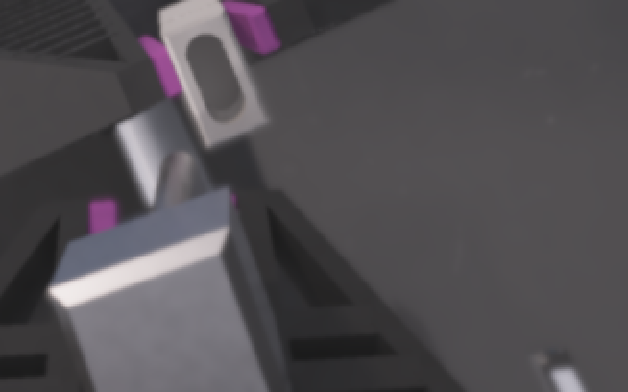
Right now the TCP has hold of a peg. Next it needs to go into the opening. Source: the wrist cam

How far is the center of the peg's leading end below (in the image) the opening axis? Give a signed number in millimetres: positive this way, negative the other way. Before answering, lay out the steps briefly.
Tip at [188, 195], opening at [216, 78]
Gap along the axis ≈ 0.3 mm
Pushed straight in, it lands at [187, 194]
Its miss has a component of 115.9 px down in the image
Scale that way ≈ 10.9 px/mm
Offset = 115.9 / 10.9 = 10.6 mm
Final answer: 10.6
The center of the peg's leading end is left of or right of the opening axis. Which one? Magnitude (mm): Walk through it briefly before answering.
Tip at [188, 195], opening at [216, 78]
Gap along the axis ≈ 0.3 mm
Pushed straight in, it lands at [187, 194]
Its miss has a component of 28.2 px left
Scale that way ≈ 10.7 px/mm
Offset = 28.2 / 10.7 = 2.6 mm
Final answer: left, 2.6 mm
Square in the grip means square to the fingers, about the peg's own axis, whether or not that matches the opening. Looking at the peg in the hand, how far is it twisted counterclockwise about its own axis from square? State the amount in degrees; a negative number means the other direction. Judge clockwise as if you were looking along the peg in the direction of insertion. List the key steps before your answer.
Across its tip, its midline runs from [169, 202] to [206, 189]
Square in the fingers, that would run from [168, 196] to [207, 195]
So it's rolled about 17° counterclockwise
Final answer: 17
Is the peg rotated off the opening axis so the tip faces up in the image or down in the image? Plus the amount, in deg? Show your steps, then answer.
Tip at [188, 195]
30 mm back along its center line: [172, 338]
If it were straight, that would be at [204, 322]
The difference has a component of 16.6 px down in the image
At about 16.05 px/mm, that's 16.6 / 16.05 = 1.0 mm
Its tail end leans asin(1.0 / 30) = 2° that way, so its tip points up in the image
Final answer: up, 2°
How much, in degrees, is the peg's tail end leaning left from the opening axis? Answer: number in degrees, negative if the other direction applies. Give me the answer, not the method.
4
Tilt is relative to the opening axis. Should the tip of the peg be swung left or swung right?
It should be swung left.
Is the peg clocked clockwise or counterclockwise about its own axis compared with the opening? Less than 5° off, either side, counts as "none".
none
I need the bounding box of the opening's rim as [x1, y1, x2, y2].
[185, 33, 246, 123]
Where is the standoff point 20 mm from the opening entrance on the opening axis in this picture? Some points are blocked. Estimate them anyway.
[232, 121]
